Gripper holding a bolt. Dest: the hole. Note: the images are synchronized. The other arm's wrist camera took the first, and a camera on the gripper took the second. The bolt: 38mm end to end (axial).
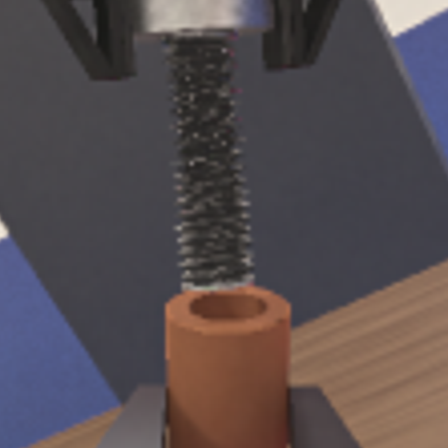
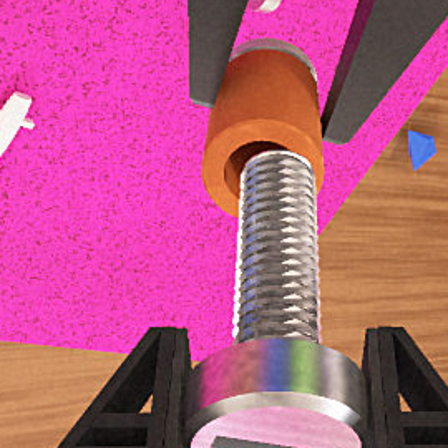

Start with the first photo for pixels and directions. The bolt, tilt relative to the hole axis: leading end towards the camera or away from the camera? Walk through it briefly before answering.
If it were straight, the bolt would be seen about 69° from end-on
It's seen about 82° from end-on
Its rear end leans 82 - 69 = 13° away from the camera, so its leading end points towards the camera
Final answer: Towards

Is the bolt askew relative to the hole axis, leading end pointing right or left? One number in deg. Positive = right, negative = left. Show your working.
Leading end at (218, 286)
30 mm back along its center line: (200, 48)
If it were straight, that would be at (216, 50)
The difference has a component of 17.2 px left
At about 8.16 px/mm, that's 17.2 / 8.16 = 2.1 mm
Its rear end leans asin(2.1 / 30) = 4° that way, so its leading end points right
Final answer: 4

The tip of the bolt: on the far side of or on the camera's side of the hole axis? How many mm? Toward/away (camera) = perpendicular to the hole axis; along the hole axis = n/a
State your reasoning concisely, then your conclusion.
The first photo: leading end at (218, 286), hole at (228, 306)
The second photo: leading end at (278, 173), hole at (262, 174)
Let g be the gap along the axis, d the offset away from the first photo's camera, and s the offset to the right in the first photo
s ≈ -1.3 mm
In the first photo it looks 2.6 mm out along the axis: 0.93 g + 0.37 d = 2.6
In the second photo it looks -0.1 mm out along the axis: 0.54 g + 0.81 d - 0.22 s = -0.1
Solving: g = 4.1 mm, d = -3.2 mm
Final answer: Camera's side, 3.2 mm

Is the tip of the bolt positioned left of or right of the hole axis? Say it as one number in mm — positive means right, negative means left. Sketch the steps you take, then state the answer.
Leading end at (218, 286), hole at (228, 306)
Gap along the axis ≈ 4.2 mm
Pushed straight in, it lands at (218, 315)
Its miss has a component of 9.4 px left
Scale that way ≈ 7.41 px/mm
Offset = 9.4 / 7.41 = 1.3 mm
Final answer: -1.3
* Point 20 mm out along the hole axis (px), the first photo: (227, 161)
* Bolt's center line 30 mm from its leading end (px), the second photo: (276, 374)
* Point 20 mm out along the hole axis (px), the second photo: (258, 265)
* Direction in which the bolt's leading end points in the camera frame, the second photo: [-0.02, -0.66, 0.75]
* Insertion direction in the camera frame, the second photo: [-0.02, -0.48, 0.88]
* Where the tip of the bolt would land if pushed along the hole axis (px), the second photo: (278, 157)
